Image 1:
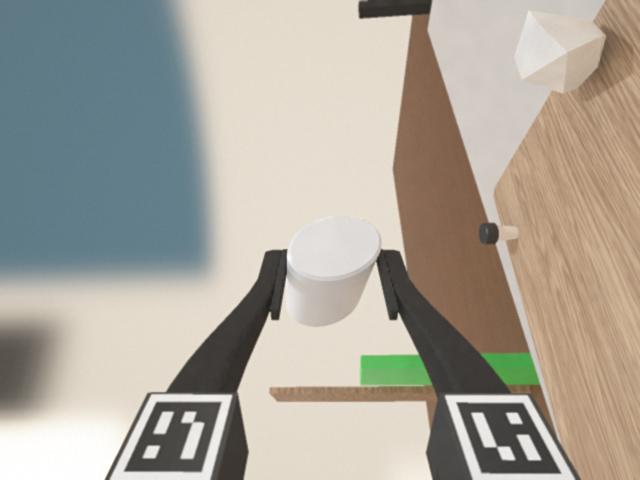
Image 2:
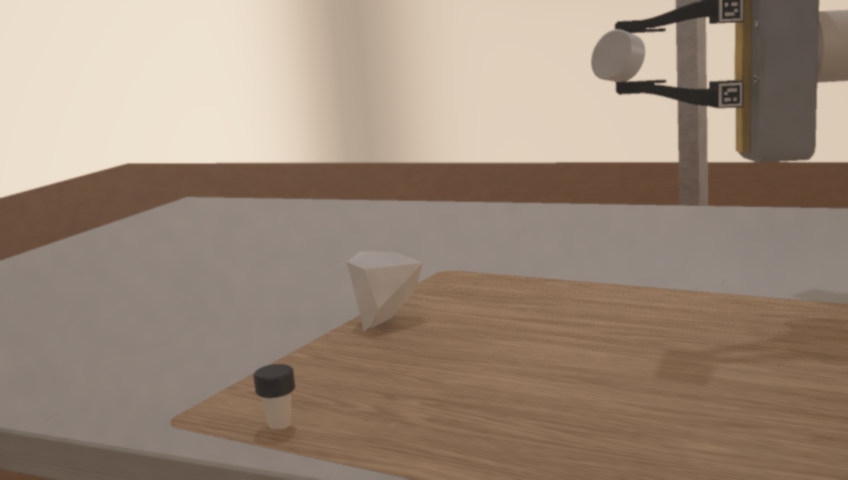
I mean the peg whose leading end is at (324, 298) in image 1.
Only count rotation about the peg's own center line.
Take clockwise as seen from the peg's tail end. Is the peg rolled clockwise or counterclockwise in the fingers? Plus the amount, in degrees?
Counterclockwise, 27°
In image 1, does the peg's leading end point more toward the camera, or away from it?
Away
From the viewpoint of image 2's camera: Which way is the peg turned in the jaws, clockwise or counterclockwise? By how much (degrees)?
Clockwise, 27°
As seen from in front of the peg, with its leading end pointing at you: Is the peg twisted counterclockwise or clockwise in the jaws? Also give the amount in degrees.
Clockwise, 27°
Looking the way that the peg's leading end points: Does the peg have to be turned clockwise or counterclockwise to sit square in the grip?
Clockwise
